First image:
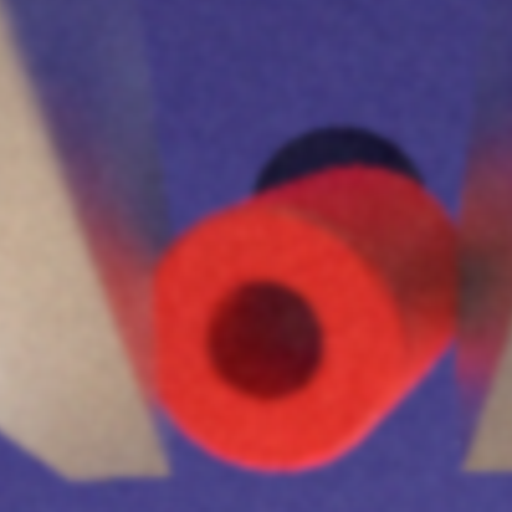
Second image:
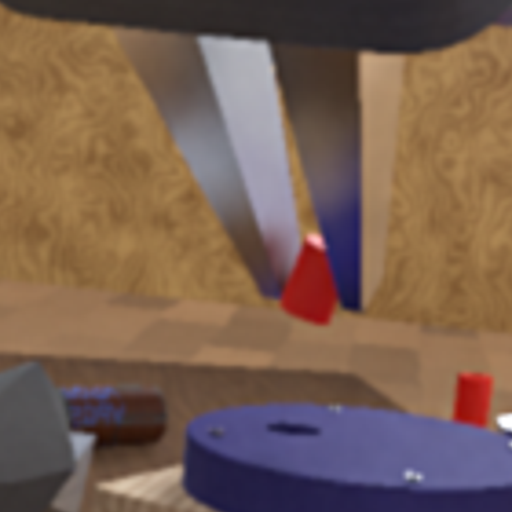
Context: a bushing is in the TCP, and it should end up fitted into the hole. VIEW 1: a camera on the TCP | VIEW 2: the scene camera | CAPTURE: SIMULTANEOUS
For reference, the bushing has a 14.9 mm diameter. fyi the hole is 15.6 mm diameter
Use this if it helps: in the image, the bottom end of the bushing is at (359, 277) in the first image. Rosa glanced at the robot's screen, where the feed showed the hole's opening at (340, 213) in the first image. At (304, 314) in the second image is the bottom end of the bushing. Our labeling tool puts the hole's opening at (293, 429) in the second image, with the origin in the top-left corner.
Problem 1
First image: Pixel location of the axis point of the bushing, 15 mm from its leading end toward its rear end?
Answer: (292, 321)

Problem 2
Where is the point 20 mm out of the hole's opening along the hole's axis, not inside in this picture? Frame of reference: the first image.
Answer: (347, 244)

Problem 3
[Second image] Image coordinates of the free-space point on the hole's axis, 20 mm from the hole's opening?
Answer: (300, 358)

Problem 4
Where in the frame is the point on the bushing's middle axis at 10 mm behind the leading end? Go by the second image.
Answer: (317, 280)

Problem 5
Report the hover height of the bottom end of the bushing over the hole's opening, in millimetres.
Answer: 32.0 mm

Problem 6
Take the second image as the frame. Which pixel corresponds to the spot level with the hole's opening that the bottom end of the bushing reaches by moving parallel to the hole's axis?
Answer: (293, 428)

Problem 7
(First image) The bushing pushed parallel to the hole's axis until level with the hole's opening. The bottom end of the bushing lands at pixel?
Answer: (345, 220)

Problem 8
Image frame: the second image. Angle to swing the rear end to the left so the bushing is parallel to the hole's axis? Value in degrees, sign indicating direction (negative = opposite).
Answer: 16

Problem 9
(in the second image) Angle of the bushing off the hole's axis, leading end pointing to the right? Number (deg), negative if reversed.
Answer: -16

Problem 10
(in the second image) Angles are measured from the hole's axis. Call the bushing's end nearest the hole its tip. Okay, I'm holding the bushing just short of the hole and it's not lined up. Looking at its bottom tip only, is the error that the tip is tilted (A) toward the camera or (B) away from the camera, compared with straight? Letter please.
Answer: B

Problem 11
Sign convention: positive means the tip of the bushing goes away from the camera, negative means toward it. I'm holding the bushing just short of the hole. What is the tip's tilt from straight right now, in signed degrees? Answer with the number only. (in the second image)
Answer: 6

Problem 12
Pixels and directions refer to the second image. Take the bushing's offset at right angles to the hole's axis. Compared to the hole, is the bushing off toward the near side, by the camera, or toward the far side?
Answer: Toward the far side, 0.7 mm.

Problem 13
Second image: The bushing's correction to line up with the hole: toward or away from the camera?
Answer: Toward
